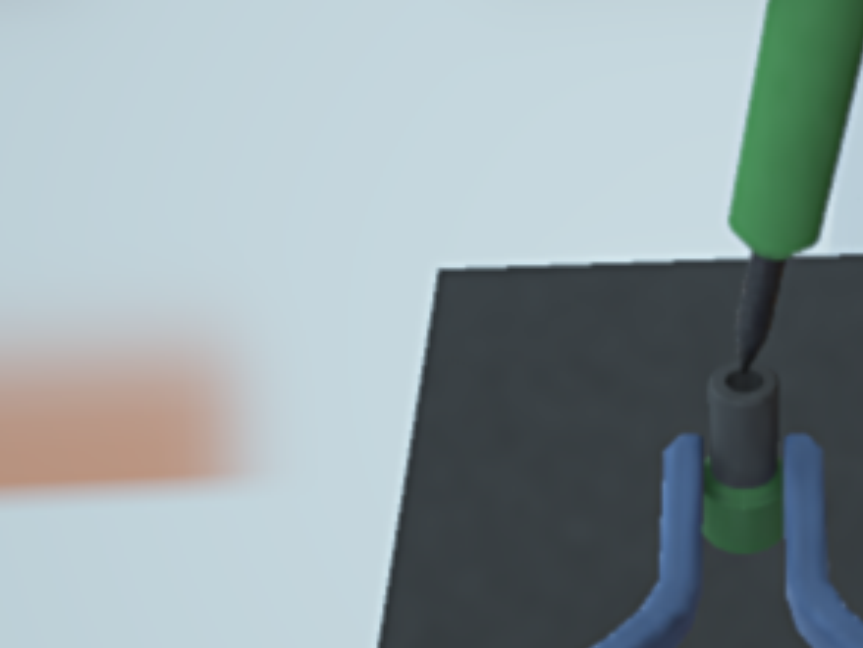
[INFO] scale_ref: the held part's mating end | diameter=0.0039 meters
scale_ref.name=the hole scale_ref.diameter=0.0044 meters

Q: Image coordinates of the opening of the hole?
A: (744, 380)
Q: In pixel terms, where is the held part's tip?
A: (743, 372)
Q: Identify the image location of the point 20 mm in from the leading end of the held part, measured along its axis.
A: (775, 221)
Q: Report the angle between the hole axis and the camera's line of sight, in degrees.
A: 51.3
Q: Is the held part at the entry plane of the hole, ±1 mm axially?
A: yes
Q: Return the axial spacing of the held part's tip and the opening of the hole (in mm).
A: 0.2
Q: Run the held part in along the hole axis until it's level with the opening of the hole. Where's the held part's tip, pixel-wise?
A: (743, 373)
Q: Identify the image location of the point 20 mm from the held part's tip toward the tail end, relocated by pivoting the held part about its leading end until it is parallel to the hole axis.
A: (743, 220)
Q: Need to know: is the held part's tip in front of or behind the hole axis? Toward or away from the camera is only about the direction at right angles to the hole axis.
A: behind
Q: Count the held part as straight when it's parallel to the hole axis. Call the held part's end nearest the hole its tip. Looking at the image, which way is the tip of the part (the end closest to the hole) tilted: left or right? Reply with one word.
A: left
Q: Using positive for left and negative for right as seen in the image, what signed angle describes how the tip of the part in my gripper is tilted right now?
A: 9.5°
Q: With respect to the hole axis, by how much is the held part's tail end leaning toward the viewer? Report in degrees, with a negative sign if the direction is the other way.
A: -0.7
